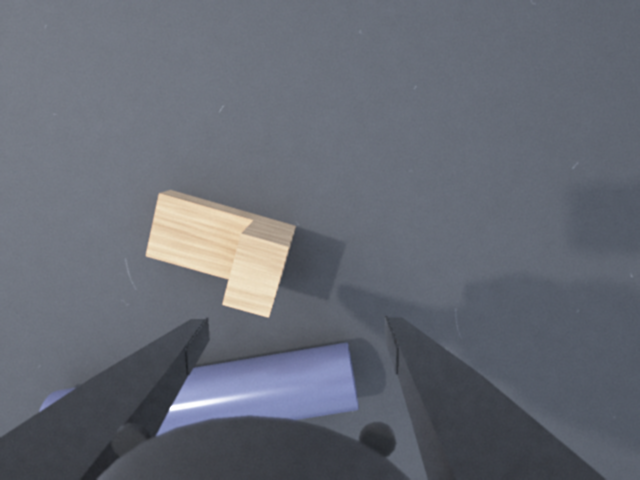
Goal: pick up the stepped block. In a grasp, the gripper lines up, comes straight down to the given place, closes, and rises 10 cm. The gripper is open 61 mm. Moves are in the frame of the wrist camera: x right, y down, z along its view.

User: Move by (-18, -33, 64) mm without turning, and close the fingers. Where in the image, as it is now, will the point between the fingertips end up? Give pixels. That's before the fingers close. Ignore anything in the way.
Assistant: (266, 234)

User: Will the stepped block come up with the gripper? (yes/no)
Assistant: yes
